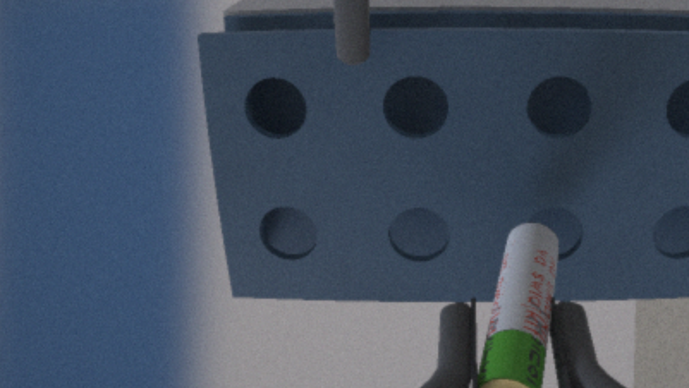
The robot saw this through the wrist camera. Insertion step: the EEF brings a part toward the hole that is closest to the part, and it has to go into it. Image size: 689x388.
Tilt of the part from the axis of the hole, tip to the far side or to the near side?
Near side

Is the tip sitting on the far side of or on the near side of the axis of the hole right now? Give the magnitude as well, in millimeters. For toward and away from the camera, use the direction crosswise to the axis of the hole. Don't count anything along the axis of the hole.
3.5 mm to the near side

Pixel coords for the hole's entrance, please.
(553, 235)

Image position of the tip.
(533, 243)

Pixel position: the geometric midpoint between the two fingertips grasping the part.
(512, 311)

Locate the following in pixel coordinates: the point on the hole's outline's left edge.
(523, 241)

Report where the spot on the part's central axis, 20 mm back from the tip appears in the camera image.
(522, 305)

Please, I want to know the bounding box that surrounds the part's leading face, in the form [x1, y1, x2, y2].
[508, 222, 557, 263]

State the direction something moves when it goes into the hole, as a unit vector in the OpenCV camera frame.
[0.00, -0.37, 0.93]

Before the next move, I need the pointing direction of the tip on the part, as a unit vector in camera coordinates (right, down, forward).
[0.17, -0.45, 0.88]

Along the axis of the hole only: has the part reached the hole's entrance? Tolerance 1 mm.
No

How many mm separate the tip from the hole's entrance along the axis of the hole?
8.0 mm

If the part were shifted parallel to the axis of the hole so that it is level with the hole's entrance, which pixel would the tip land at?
(530, 225)

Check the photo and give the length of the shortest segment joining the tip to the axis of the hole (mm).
5.6
